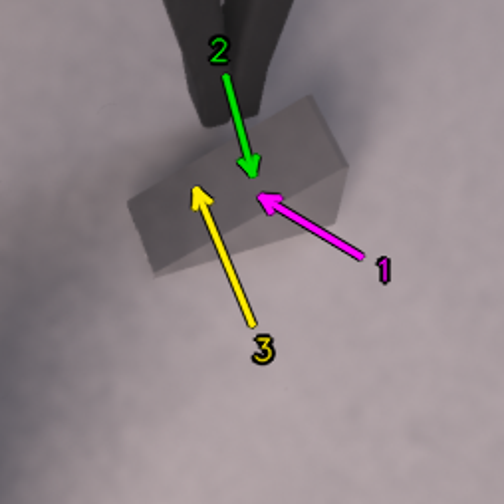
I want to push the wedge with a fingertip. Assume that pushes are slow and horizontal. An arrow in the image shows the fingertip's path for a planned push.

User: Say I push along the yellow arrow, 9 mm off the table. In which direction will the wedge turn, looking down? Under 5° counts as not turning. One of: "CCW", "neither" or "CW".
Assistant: CW
